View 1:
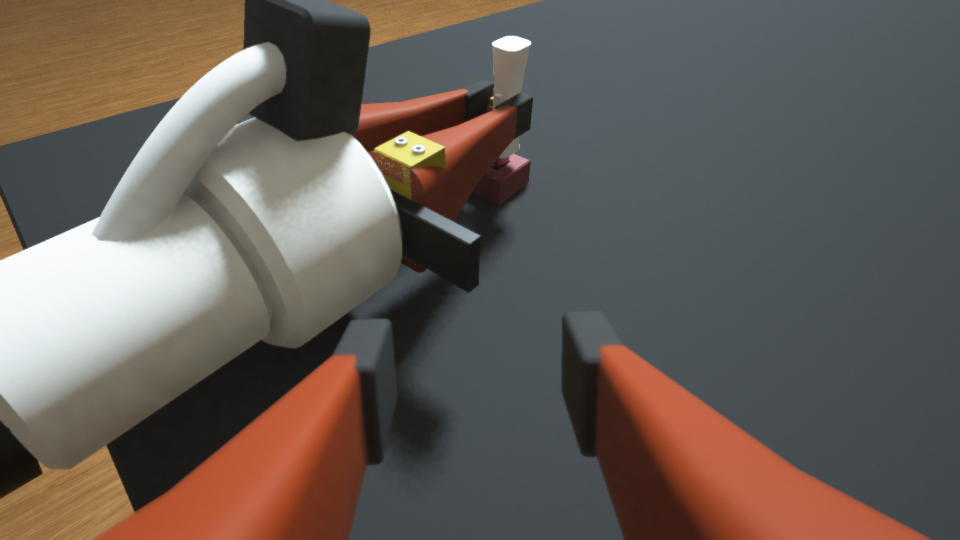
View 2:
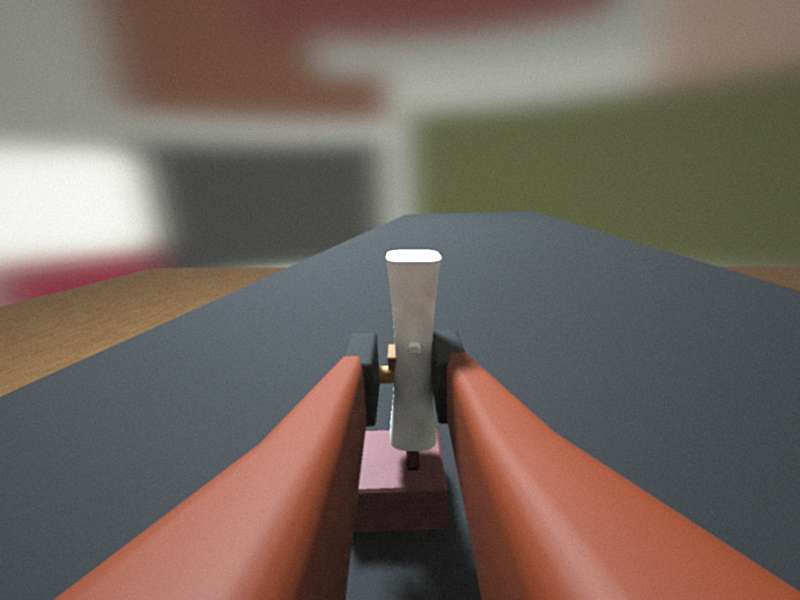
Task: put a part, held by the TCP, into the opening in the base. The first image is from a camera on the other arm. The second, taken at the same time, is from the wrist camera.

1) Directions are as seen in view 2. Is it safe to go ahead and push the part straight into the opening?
Yes. It's lined up and straight, so slide it straight in.
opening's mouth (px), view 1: (501, 164)
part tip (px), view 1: (501, 164)
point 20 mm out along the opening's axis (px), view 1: (503, 128)
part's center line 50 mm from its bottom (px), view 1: (509, 67)
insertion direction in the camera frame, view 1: [-0.02, 0.75, 0.66]
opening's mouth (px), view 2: (412, 456)
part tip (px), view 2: (412, 456)
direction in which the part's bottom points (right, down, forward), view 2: [0.01, 0.96, 0.28]
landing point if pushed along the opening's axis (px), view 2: (412, 456)
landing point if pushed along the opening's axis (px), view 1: (501, 164)

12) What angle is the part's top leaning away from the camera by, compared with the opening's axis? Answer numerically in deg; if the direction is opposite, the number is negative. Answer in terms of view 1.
-1
